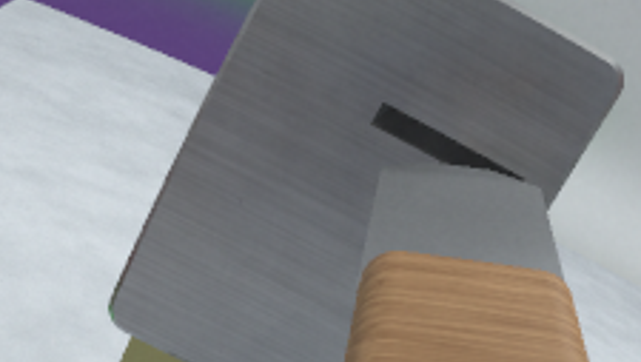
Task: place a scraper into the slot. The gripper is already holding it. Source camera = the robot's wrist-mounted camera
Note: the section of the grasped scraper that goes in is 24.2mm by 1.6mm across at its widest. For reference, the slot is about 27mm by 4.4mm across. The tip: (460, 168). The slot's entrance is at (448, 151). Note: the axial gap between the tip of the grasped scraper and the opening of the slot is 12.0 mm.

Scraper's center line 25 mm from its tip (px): (461, 212)
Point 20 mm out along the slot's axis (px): (442, 165)
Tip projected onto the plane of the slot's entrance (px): (462, 159)
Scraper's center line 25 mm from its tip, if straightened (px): (454, 190)
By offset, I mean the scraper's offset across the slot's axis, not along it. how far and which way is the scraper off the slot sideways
2 mm right
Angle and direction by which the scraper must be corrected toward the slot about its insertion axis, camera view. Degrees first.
21° clockwise
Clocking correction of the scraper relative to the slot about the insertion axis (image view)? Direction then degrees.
CW 21 deg
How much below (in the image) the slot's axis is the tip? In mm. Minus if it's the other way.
1
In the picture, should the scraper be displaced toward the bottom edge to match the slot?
No
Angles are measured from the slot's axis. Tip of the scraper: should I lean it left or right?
Right.
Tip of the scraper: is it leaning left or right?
Left.
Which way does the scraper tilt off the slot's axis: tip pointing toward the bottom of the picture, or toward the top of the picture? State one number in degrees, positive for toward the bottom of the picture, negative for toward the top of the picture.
-7
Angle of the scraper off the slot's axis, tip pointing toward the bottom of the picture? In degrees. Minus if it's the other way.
-7
